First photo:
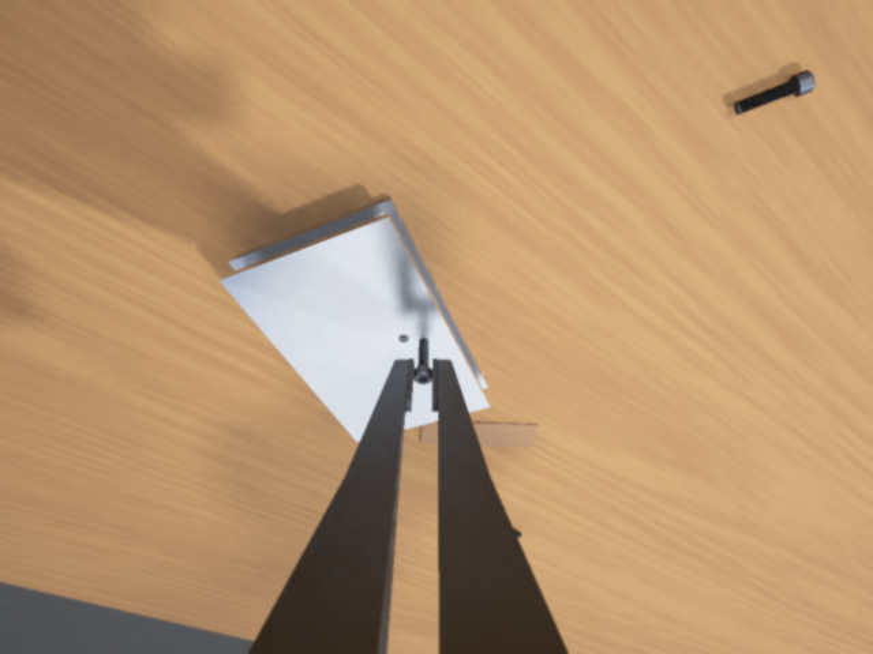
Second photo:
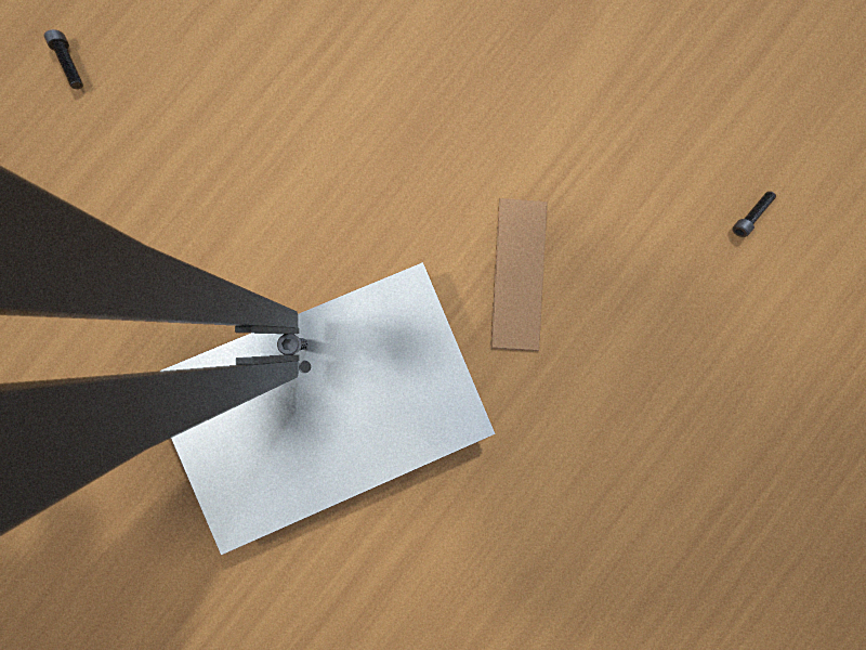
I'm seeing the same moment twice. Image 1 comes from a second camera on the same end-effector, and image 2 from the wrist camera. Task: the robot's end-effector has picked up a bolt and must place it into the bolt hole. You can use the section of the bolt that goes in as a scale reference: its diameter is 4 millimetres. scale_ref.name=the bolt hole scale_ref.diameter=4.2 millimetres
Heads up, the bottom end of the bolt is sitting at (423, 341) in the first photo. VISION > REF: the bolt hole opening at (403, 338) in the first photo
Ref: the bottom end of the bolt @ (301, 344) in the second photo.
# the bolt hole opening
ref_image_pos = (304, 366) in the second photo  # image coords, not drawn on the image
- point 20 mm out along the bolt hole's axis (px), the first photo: (401, 379)
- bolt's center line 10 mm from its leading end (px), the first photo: (423, 360)
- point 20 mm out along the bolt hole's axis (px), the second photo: (290, 370)
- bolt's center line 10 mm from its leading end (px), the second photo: (294, 344)
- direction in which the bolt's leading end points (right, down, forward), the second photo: [-0.05, 0.01, 1.00]
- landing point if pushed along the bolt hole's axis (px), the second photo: (303, 344)
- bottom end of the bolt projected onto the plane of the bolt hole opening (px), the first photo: (424, 337)
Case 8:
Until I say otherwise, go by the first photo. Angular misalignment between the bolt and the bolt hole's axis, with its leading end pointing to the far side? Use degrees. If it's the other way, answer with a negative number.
0
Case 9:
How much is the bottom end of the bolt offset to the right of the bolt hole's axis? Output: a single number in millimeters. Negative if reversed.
+7.4
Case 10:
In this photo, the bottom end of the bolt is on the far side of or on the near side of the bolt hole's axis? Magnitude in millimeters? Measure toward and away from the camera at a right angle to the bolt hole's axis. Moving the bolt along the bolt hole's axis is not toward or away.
0.8 mm to the near side
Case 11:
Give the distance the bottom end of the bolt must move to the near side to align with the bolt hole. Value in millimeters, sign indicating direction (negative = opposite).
-0.8
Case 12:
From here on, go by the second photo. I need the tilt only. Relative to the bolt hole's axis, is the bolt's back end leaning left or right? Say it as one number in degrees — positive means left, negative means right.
0
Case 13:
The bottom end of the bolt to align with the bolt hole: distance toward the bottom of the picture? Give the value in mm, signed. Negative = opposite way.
+7.5
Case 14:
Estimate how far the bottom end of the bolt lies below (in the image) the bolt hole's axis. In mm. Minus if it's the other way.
-7.5
